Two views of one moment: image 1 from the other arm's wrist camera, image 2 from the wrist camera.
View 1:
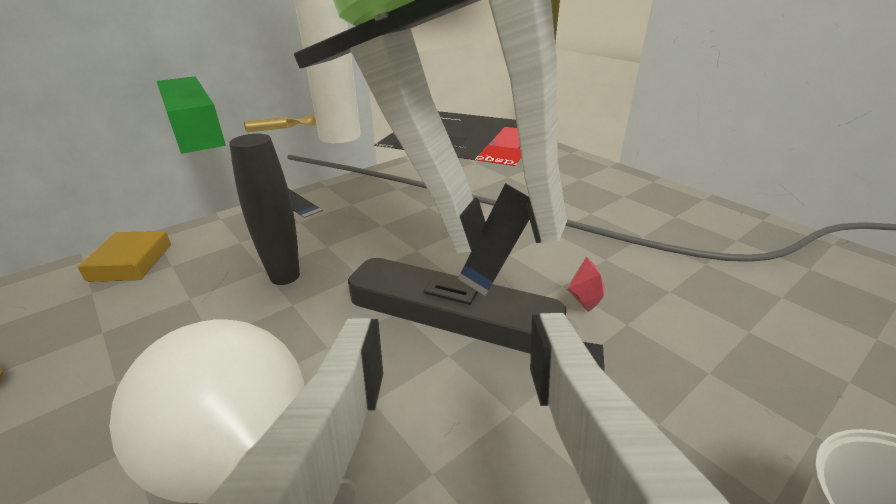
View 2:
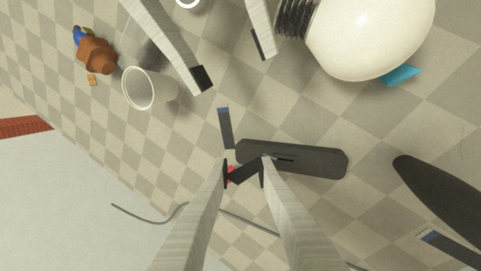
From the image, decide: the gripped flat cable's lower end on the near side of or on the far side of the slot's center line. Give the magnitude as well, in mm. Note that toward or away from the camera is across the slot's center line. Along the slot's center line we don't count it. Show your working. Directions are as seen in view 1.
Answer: View 1: tip at [471, 286], slot at [450, 289]
View 2: tip at [270, 156], slot at [285, 159]
Let g be the gap along the axis, d the offset away from view 1's camera, and s the offset to the right in view 1
s ≈ 10.4 mm
In view 1 it looks 1.4 mm out along the axis: 0.79 g + 0.62 d - 0.02 s = 1.4
In view 2 it looks -0.1 mm out along the axis: 0.44 g + 0.8 d + 0.4 s = -0.1
Solving: g = 10.9 mm, d = -11.3 mm
Final answer: near side, 11.3 mm

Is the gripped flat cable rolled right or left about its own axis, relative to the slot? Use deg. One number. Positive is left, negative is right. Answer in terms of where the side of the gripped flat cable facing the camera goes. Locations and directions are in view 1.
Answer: 4

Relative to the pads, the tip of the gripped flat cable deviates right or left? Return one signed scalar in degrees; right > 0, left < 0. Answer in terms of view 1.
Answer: -41

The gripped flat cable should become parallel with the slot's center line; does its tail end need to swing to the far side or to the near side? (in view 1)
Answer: far side

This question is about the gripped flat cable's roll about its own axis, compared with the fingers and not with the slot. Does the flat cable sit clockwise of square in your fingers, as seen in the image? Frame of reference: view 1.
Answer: Yes

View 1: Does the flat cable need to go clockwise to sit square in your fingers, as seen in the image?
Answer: No

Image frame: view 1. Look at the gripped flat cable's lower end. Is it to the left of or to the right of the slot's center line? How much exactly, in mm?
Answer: right, 10.4 mm

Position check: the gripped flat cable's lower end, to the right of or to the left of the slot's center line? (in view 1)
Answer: right
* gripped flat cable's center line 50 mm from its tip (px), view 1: [514, 208]
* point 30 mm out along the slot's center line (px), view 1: [450, 240]
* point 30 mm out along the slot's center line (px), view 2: [282, 174]
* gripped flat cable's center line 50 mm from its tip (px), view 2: [237, 176]
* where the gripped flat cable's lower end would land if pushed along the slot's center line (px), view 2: [272, 152]
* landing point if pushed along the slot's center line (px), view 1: [471, 304]
